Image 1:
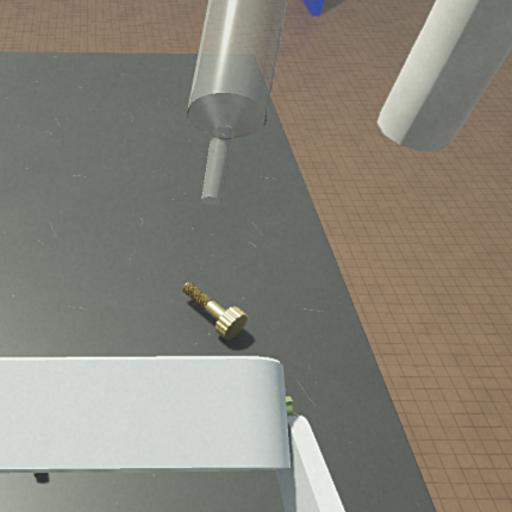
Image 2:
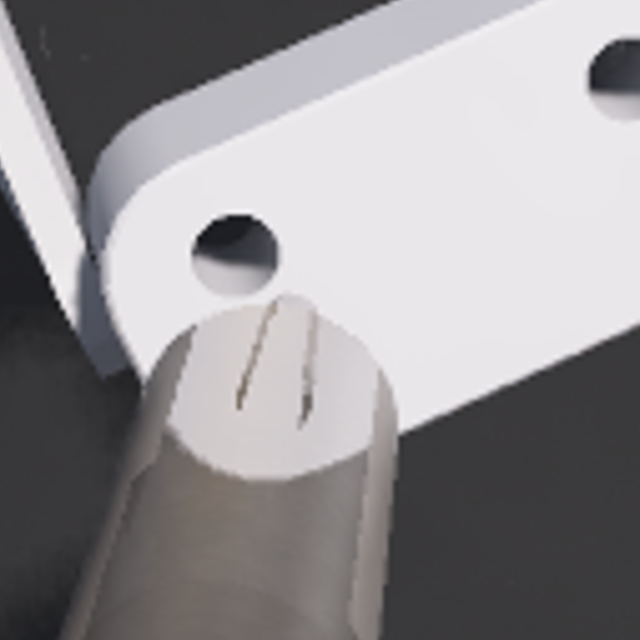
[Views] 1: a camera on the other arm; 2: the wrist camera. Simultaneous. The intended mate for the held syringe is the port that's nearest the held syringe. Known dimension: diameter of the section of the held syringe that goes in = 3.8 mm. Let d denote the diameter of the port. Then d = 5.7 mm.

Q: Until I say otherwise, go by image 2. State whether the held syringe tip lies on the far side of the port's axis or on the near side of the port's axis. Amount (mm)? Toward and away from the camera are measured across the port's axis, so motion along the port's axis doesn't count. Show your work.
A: Image 2: leading end at (291, 319), port at (235, 256)
Image 1: leading end at (211, 201), port at (225, 365)
Let g be the gap along the axis, d the offset away from image 2's camera, and s the offset to the right in image 2
s ≈ 1.6 mm
In image 2 it looks 4.3 mm out along the axis: 0.31 g + 0.95 d - 0.01 s = 4.3
In image 1 it looks 26.2 mm out along the axis: 0.98 g - 0.18 d + 0.04 s = 26.2
Solving: g = 25.9 mm, d = -3.9 mm
Answer: 3.9 mm to the near side
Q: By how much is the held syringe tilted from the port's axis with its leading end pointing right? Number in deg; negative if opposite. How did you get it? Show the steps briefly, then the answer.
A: Leading end at (291, 319)
30 mm back along its center line: (240, 558)
If it were straight, that would be at (382, 524)
The difference has a component of 143.3 px left
At about 22.7 px/mm, that's 143.3 / 22.7 = 6.3 mm
Its rear end leans asin(6.3 / 30) = 12° that way, so its leading end points right
Answer: +12
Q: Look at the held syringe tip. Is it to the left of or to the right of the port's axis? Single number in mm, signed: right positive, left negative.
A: +1.6
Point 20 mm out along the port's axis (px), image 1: (218, 244)
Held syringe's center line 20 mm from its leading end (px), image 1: (231, 88)
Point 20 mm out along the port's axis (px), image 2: (276, 354)
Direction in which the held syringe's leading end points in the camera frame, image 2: [-0.01, -0.37, 0.93]
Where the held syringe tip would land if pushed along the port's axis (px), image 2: (236, 195)
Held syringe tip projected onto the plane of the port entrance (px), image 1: (219, 360)
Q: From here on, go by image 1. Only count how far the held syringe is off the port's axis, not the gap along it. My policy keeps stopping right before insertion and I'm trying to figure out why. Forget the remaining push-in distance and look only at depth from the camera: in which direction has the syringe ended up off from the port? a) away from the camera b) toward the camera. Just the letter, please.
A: b
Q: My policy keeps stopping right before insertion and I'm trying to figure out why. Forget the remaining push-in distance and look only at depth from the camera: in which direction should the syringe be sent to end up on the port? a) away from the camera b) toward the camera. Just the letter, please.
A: a
